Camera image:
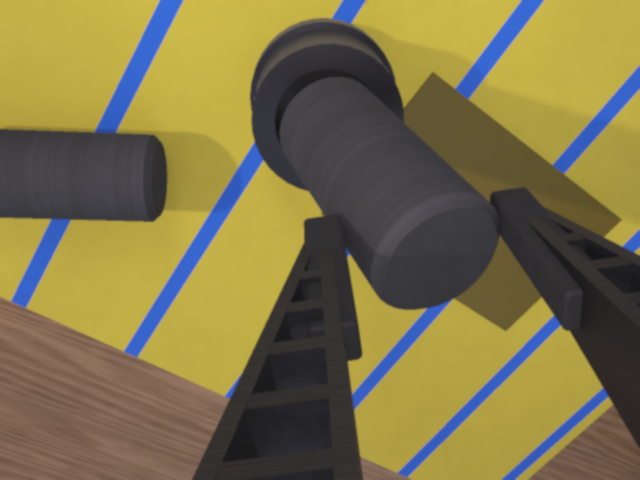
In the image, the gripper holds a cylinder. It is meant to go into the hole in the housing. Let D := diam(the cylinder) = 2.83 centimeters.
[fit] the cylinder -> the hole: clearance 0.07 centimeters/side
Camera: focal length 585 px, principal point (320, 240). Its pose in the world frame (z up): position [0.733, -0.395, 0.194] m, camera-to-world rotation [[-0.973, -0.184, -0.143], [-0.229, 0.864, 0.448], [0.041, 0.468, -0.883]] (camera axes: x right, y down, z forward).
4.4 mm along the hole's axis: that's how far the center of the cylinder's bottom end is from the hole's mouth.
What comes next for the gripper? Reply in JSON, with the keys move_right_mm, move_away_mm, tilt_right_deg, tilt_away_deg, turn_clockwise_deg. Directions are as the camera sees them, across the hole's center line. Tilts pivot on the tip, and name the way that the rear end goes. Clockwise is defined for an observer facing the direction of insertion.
{"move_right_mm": 0.3, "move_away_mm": 0.9, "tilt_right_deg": -16, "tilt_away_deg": -13, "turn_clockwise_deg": 0}

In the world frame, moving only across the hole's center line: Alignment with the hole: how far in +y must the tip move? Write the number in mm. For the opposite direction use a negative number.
+0.7

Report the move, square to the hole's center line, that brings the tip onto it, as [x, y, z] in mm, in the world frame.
[-0.6, 0.7, 0.0]

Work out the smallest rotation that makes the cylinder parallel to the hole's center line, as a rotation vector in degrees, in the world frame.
[5, 20, 0]

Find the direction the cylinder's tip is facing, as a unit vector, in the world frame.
[0.34, -0.08, -0.94]

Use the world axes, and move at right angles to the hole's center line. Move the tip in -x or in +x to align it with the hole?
-x
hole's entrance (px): (328, 123)
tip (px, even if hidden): (327, 124)
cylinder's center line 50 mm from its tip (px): (413, 227)
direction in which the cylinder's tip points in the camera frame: [-0.35, -0.57, 0.74]
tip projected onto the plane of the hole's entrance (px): (326, 120)
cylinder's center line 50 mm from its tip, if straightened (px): (340, 199)
